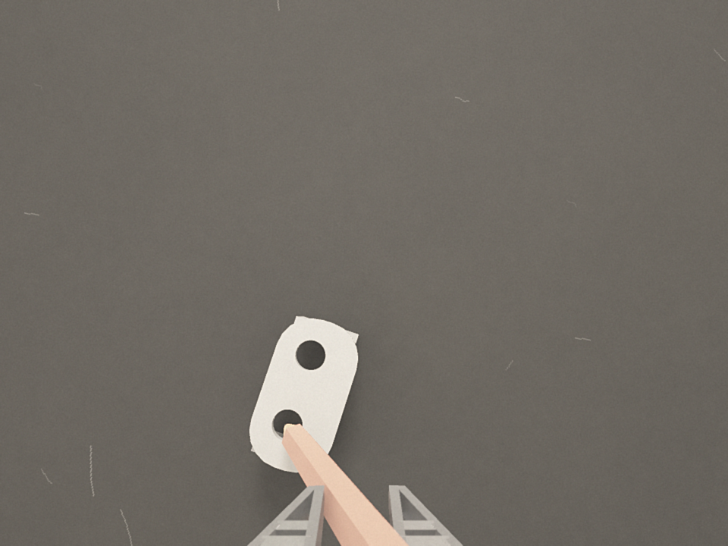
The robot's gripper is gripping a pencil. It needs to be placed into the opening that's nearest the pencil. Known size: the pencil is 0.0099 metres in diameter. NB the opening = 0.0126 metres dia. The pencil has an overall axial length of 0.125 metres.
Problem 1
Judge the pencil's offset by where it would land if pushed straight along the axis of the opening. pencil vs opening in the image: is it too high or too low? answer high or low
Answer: high
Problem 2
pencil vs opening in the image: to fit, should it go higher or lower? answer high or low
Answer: low
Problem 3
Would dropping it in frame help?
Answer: Yes
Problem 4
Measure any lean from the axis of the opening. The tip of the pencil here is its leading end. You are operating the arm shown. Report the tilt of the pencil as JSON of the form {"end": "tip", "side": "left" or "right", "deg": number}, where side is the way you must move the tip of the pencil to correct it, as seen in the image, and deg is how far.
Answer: {"end": "tip", "side": "right", "deg": 21}
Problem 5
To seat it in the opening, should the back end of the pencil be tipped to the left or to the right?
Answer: left
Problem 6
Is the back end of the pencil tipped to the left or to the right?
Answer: right
